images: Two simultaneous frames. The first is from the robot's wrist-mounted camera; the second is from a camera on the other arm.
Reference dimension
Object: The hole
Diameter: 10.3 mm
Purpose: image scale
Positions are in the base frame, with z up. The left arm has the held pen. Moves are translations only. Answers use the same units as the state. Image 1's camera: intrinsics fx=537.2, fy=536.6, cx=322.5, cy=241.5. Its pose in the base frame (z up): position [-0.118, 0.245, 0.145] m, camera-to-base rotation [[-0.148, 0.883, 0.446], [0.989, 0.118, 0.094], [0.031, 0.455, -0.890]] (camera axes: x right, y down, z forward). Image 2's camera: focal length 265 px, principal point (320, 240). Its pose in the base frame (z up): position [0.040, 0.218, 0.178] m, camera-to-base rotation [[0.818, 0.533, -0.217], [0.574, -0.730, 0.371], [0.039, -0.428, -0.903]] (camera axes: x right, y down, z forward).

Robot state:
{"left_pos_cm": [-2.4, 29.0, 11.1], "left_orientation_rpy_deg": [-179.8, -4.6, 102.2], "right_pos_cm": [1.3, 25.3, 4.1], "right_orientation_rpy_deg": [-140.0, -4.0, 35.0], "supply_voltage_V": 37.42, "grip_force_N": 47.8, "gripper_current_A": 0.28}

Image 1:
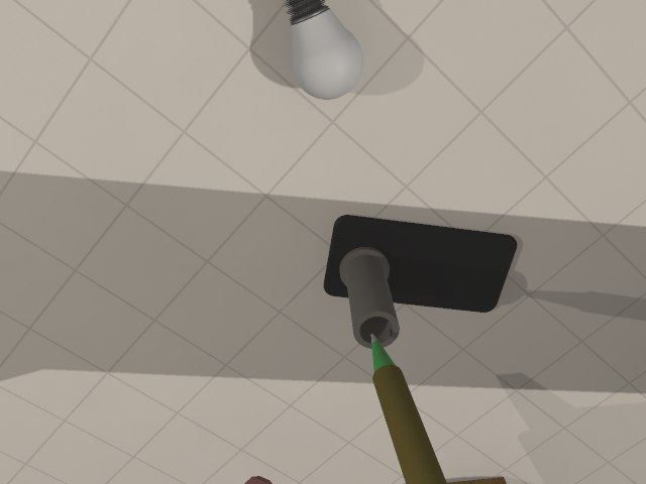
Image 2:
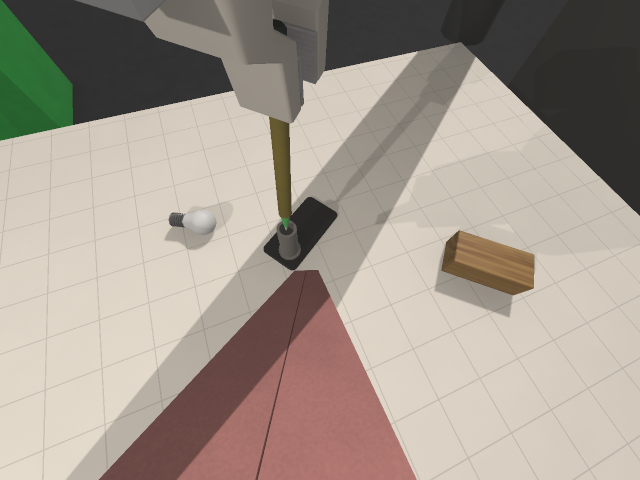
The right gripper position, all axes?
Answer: [1.3, 25.3, 4.1]
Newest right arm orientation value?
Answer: [-140.0, -4.0, 35.0]
